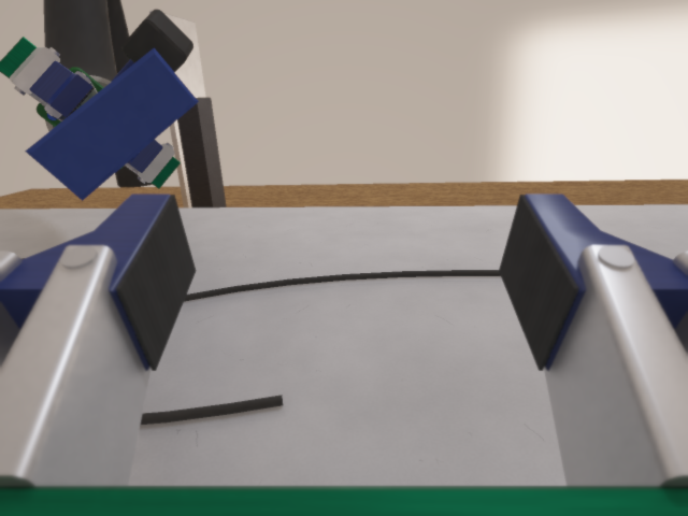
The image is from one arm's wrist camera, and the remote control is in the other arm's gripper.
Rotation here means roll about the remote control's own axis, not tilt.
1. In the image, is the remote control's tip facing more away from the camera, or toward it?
toward
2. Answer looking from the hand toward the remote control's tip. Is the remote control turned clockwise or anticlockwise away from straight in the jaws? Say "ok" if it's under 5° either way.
anticlockwise
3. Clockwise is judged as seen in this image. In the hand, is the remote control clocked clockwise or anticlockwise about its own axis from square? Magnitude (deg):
9° clockwise
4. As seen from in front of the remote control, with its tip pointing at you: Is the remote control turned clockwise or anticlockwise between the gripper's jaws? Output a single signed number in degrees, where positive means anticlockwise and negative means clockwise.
-9
